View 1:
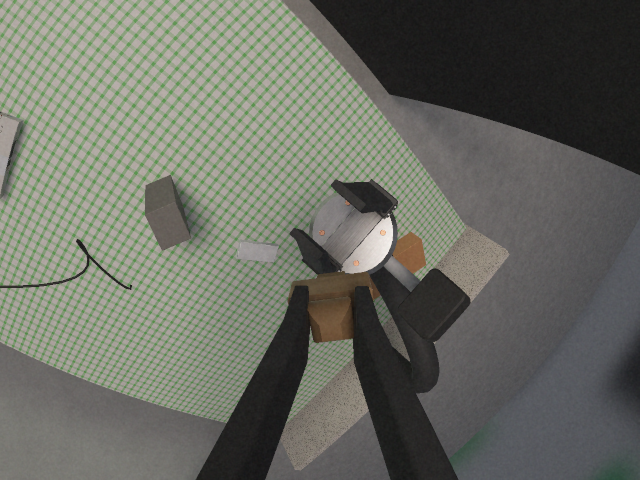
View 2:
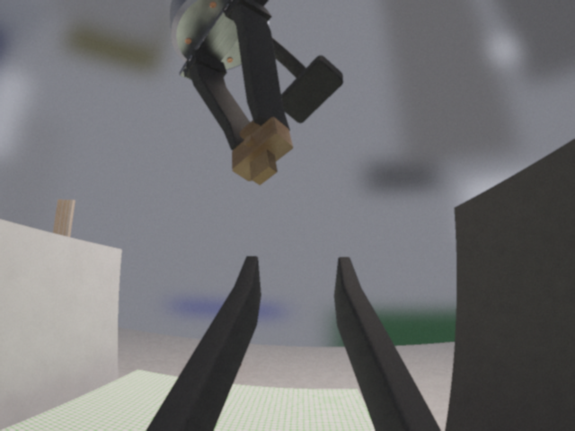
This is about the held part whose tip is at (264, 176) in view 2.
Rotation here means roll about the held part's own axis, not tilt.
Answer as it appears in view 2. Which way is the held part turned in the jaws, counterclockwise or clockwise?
clockwise

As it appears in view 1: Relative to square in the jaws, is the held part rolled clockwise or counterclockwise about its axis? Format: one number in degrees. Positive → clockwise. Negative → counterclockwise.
-9

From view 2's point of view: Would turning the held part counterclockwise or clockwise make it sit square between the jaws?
counterclockwise

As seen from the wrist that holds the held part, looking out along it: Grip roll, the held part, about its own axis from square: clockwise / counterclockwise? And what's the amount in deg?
counterclockwise, 9 degrees

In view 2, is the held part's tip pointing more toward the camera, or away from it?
toward
